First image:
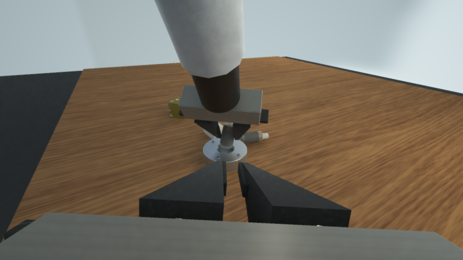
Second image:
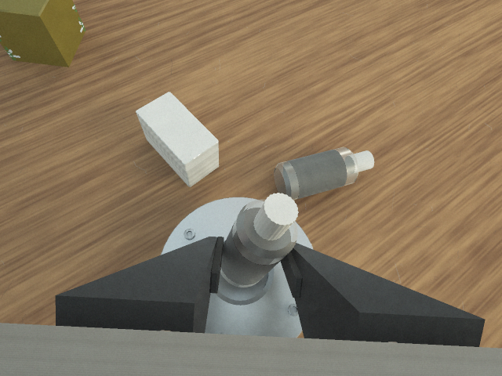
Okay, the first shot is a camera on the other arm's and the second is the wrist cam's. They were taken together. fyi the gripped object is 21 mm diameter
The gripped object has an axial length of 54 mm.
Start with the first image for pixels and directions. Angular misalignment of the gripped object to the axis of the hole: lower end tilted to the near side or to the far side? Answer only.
Near side
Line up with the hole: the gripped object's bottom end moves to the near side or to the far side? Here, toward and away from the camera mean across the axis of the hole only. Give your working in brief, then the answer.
Lower end at [225, 146], hole at [225, 148]
Gap along the axis ≈ 1.8 mm
Pushed straight in, it lands at [225, 147]
Its miss has a component of 0.7 px to the far side
Scale that way ≈ 0.35 px/mm
Offset = 0.7 / 0.35 = 2.0 mm
=> Near side
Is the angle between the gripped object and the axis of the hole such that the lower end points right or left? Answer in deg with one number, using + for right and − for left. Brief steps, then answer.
Lower end at [225, 146]
30 mm back along its center line: [229, 129]
If it were straight, that would be at [225, 130]
The difference has a component of 3.4 px right
At about 0.65 px/mm, that's 3.4 / 0.65 = 5.2 mm
Its tail end leans asin(5.2 / 30) = 10° that way, so its lower end points left
=> -10
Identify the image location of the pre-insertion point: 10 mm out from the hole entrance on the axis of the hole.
[225, 142]
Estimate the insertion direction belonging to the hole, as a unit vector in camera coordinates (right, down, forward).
[-0.02, 0.87, 0.49]
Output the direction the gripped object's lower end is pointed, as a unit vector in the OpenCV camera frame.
[-0.20, 0.89, 0.41]
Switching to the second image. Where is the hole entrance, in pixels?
[240, 269]
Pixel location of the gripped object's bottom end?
[241, 263]
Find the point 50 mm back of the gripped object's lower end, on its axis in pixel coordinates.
[277, 214]
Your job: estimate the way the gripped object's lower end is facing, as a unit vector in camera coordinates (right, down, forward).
[-0.24, 0.50, 0.83]
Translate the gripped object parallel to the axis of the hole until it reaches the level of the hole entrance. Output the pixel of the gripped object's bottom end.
[241, 264]
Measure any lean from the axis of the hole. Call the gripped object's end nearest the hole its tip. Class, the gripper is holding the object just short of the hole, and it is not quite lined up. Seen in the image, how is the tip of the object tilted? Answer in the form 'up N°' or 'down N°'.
down 6°
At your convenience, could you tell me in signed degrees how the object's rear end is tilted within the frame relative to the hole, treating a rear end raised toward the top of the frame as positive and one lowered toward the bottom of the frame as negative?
+6°
